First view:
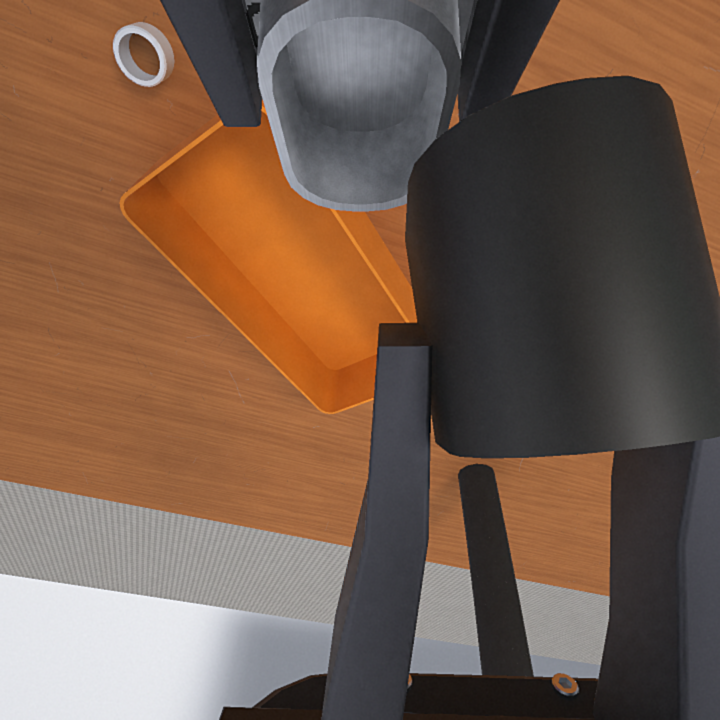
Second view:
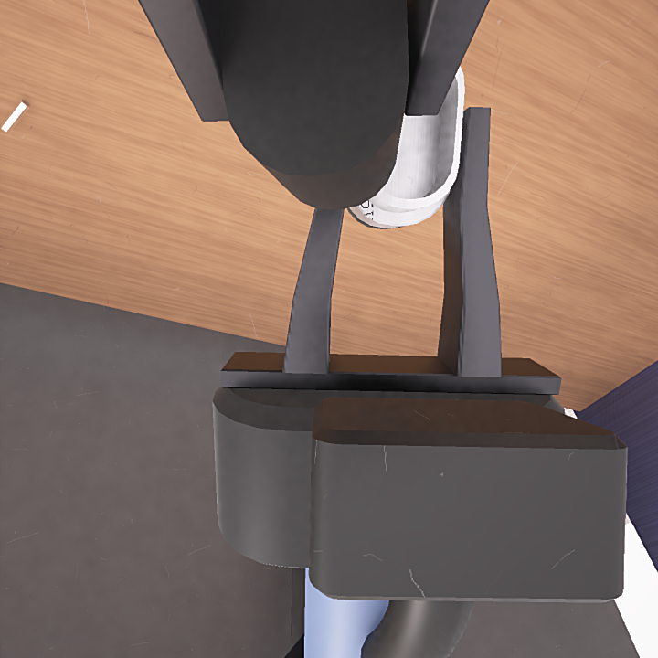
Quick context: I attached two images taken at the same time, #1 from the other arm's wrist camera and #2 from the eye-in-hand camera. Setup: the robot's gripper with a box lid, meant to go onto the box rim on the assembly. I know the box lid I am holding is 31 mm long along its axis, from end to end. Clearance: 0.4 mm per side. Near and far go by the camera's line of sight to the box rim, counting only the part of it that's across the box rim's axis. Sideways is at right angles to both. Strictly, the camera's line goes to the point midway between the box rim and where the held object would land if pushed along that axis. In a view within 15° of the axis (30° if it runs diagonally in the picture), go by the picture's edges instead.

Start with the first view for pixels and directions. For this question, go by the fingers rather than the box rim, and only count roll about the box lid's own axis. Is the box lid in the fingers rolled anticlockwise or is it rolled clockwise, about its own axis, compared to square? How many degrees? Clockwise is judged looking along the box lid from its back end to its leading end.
Anticlockwise, 1 degree
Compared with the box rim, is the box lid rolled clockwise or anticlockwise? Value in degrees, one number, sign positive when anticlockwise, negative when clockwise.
4
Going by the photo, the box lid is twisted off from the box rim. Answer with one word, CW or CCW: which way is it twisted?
CCW
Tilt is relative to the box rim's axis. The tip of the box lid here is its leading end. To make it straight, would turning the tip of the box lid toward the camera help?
No
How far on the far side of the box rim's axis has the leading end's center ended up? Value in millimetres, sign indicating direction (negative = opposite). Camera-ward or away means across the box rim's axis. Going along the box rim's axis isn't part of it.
4
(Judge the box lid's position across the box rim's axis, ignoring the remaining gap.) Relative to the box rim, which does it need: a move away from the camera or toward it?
toward
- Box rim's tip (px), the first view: [360, 136]
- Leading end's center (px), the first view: [509, 196]
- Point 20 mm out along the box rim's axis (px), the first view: [360, 273]
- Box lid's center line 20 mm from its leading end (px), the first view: [536, 344]
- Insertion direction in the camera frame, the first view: [0.00, -0.98, 0.21]
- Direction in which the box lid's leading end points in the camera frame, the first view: [-0.13, -0.98, 0.13]
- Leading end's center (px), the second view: [333, 112]
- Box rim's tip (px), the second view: [413, 127]
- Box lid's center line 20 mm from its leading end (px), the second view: [320, 65]
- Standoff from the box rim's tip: 9 mm
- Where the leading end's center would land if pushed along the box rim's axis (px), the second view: [332, 123]
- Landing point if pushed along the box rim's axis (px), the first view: [504, 137]
